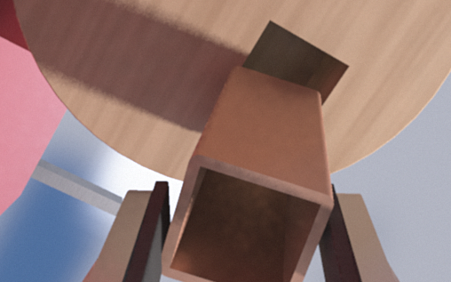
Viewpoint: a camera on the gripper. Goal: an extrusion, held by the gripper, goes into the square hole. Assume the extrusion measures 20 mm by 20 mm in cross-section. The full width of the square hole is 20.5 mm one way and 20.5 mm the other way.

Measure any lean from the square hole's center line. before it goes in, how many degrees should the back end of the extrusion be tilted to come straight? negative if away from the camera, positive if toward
-4°

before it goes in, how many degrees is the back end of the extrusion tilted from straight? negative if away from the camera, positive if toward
+4°

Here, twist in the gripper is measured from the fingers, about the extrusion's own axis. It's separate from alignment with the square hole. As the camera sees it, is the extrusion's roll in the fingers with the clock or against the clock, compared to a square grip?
with the clock

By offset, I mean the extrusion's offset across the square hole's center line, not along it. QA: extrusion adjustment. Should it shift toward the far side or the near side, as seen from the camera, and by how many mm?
Near side, 6.4 mm

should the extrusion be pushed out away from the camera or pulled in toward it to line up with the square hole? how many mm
pulled in toward the camera, 6.4 mm

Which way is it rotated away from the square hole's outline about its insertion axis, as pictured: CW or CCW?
CCW

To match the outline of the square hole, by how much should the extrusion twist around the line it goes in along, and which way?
Clockwise, 14°.

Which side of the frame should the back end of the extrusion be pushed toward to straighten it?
Right

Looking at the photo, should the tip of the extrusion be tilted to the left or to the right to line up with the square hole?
To the left.

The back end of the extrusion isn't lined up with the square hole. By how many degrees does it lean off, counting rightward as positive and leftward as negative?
-5°

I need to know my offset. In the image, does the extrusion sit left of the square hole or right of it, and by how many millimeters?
Left of it, 6.0 mm

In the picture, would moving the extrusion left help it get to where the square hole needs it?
No
